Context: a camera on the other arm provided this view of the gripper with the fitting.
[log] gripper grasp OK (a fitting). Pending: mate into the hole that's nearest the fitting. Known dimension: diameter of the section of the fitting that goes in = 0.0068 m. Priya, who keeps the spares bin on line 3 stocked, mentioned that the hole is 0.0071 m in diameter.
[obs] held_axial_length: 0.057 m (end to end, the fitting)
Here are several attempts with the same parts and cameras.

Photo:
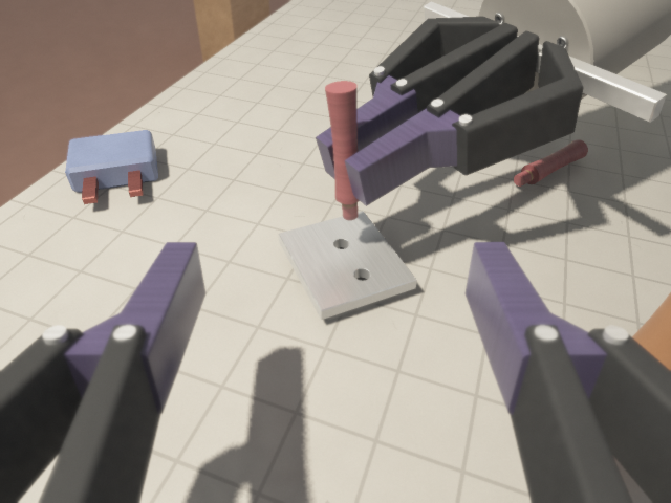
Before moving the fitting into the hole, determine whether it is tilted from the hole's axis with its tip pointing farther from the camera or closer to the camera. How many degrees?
4 degrees closer
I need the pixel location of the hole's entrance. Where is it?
(341, 243)
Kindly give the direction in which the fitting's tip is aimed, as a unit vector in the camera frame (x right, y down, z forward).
[0.08, 0.77, 0.63]

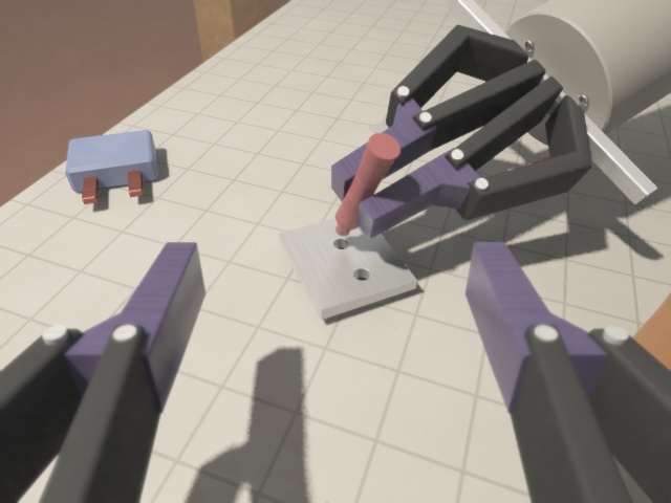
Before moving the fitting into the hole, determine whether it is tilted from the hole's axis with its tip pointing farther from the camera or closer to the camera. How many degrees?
17 degrees farther
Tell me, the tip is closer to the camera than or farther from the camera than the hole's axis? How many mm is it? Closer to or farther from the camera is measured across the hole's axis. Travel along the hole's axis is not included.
0.1 mm farther
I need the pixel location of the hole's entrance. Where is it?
(341, 243)
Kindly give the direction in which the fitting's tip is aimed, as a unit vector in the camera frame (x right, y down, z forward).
[-0.24, 0.48, 0.84]

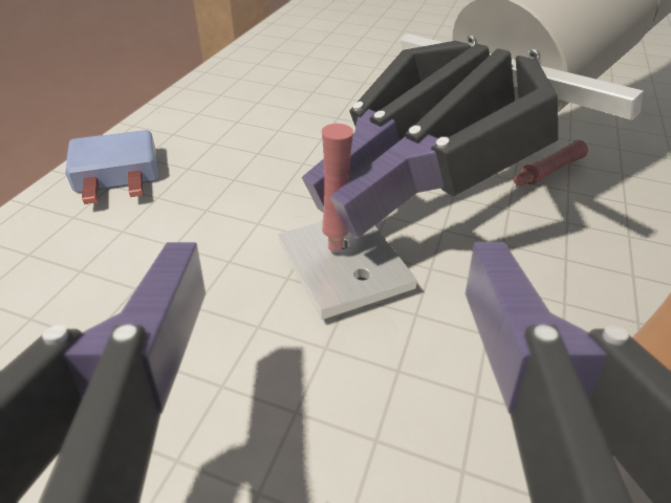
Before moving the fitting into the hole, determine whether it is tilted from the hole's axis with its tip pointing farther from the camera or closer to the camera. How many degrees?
0 degrees
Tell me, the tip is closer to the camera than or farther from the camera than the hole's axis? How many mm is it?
5.6 mm closer
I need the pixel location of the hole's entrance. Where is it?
(341, 243)
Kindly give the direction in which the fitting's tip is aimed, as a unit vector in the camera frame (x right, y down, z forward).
[-0.01, 0.74, 0.68]

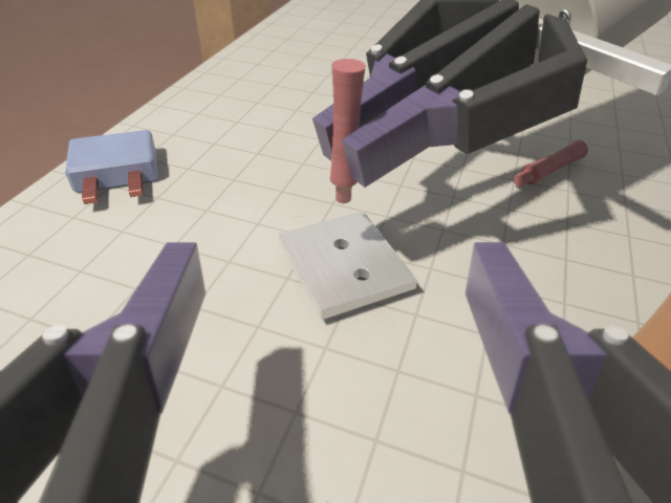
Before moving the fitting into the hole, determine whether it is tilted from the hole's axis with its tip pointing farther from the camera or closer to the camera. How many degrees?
0 degrees
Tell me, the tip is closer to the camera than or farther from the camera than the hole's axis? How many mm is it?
0.0 mm
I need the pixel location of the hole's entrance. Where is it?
(341, 243)
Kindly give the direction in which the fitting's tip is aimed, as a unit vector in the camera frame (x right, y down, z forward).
[-0.02, 0.73, 0.68]
